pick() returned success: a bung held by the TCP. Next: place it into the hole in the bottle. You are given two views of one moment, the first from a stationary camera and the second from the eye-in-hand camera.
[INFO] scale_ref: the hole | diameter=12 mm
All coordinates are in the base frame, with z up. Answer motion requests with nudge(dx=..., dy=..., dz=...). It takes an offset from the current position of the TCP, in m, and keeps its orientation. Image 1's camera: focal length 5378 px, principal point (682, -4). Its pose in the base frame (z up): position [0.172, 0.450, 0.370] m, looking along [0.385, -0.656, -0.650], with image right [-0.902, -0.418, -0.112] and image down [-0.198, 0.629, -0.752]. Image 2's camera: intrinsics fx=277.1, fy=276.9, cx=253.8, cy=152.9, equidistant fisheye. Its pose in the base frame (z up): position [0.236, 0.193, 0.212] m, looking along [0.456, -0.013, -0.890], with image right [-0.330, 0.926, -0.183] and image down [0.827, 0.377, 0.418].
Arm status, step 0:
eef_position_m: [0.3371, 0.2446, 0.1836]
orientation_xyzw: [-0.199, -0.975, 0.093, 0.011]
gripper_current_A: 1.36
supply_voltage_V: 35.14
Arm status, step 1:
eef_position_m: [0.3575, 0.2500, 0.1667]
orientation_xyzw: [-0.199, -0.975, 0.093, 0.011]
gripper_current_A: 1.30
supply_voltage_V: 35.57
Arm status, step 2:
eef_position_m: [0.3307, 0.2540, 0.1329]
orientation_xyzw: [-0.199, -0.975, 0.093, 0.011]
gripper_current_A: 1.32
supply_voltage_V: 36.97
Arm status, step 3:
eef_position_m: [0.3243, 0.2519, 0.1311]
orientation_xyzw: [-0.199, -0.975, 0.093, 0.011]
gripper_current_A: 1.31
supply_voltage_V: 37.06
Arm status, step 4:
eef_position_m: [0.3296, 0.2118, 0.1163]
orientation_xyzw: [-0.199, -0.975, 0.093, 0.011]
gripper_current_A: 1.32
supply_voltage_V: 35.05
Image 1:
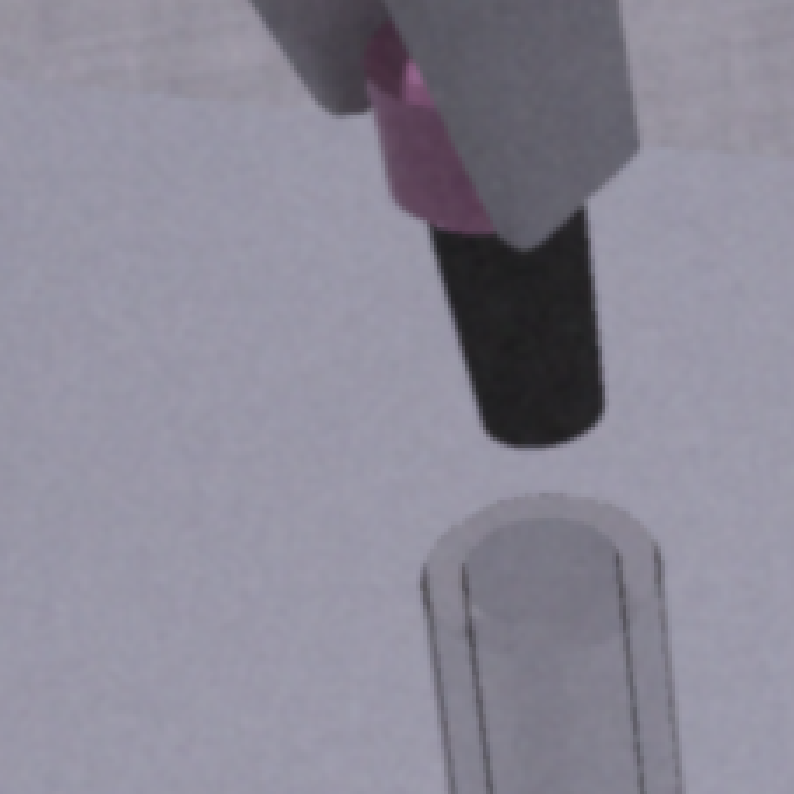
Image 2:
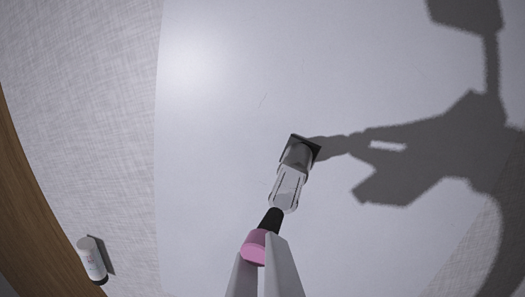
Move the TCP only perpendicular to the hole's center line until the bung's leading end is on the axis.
nudge(dx=0.0008, dy=0.0016, dz=0.0002)
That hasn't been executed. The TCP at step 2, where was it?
[0.3307, 0.2540, 0.1329]
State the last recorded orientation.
[-0.199, -0.975, 0.093, 0.011]
